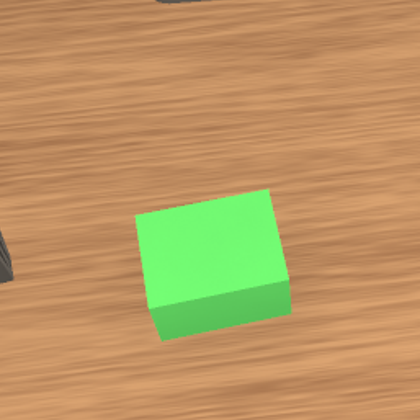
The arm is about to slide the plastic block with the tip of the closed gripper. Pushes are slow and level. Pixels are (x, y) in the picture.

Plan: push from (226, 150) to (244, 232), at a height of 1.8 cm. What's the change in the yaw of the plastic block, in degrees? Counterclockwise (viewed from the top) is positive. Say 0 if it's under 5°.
-21
